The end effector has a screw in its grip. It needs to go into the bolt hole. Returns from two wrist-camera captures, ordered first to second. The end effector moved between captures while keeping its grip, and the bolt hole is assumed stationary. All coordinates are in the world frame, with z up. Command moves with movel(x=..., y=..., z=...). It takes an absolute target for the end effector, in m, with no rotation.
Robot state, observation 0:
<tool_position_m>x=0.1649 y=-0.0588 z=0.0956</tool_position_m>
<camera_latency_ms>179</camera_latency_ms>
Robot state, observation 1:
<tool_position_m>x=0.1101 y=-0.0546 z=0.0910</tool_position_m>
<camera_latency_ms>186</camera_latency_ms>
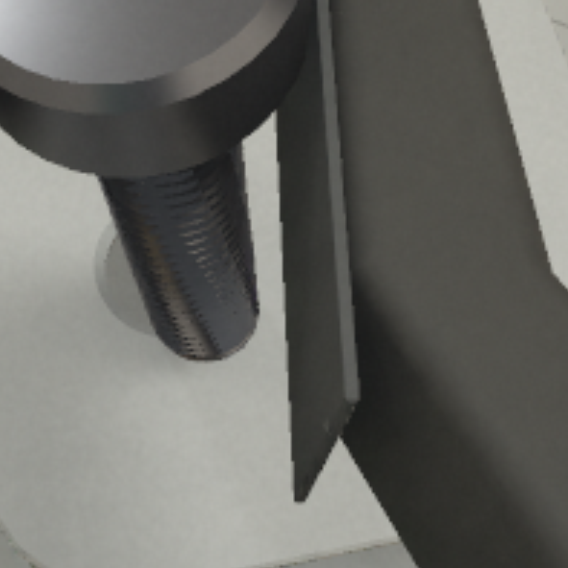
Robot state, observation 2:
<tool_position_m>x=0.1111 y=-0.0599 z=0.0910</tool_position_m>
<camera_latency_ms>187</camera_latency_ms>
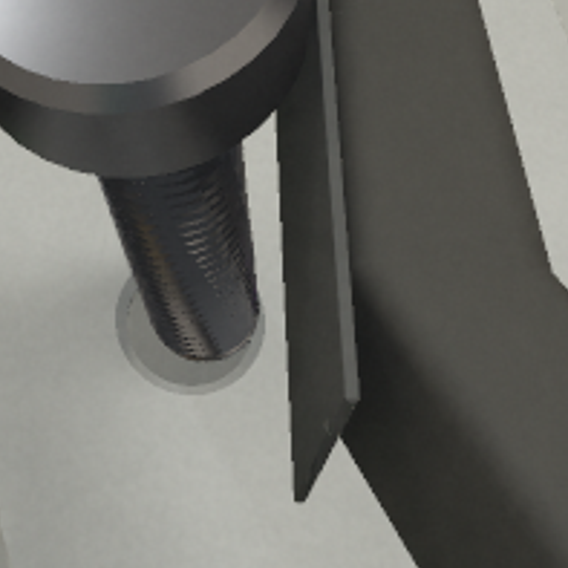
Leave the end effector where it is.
movel(x=0.1111, y=-0.0599, z=0.0910)
